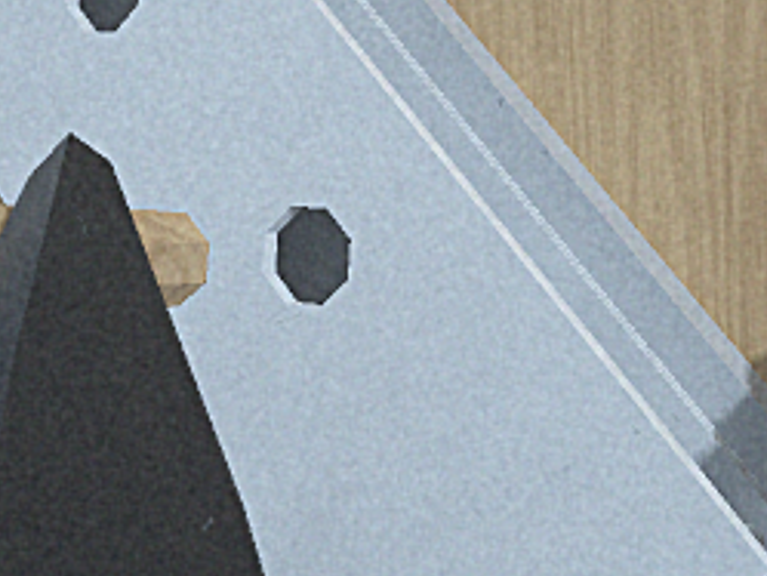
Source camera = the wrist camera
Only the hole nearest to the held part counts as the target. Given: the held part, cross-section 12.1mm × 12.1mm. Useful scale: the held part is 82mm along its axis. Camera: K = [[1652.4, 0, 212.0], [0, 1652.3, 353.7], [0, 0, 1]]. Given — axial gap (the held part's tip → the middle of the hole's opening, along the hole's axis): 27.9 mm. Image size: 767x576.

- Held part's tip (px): (165, 258)
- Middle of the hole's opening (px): (305, 256)
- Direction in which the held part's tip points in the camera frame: [0.39, -0.07, 0.92]
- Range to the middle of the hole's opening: 23.6 cm
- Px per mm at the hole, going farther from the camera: 6.1
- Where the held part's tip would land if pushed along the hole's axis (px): (273, 255)

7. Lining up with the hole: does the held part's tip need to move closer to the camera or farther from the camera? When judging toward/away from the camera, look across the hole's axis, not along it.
Closer

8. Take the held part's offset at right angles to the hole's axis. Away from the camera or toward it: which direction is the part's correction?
Toward the camera.

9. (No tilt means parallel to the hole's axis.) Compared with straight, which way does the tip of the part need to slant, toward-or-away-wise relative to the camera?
Toward the camera

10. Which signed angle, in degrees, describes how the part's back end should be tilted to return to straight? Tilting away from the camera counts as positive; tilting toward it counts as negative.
+10°
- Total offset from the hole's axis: 5 mm
